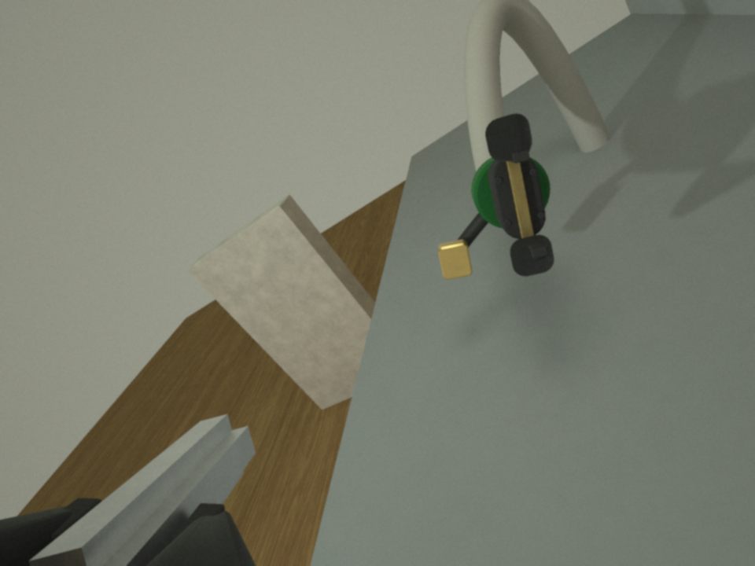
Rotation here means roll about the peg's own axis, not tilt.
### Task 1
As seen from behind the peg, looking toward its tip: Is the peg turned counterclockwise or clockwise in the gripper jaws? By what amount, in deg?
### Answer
Counterclockwise, 17°
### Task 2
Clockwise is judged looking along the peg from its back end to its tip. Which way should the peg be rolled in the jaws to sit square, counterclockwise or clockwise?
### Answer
Clockwise
